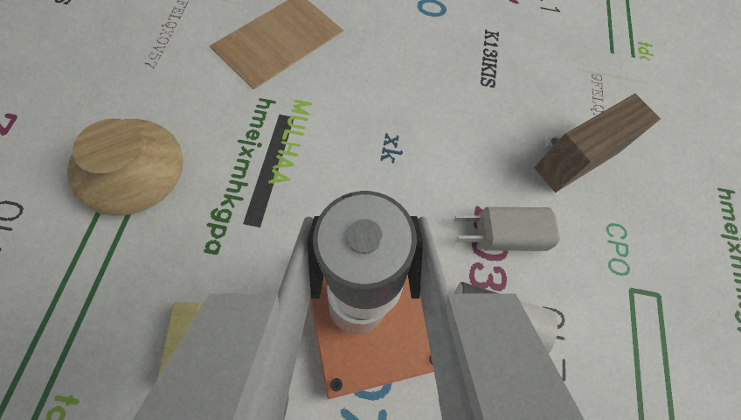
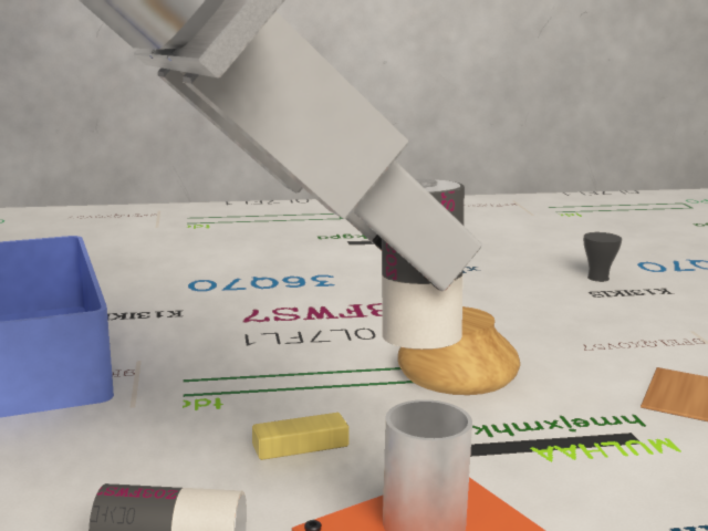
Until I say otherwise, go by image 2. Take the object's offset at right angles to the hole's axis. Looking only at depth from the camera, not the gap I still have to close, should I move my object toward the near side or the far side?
Toward the far side.
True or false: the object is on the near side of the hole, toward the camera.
True
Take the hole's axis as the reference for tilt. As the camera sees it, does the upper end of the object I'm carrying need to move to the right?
Yes
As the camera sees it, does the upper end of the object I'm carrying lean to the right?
No
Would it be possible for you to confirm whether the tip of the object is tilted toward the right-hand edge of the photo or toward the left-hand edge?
It is tilted toward the right-hand edge.
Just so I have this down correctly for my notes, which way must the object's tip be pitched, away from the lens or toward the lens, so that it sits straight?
Away
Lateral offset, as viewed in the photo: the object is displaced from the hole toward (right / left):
Left
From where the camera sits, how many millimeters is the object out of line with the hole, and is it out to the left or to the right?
3.5 mm, to the left
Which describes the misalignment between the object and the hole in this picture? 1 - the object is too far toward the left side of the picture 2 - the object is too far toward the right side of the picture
1
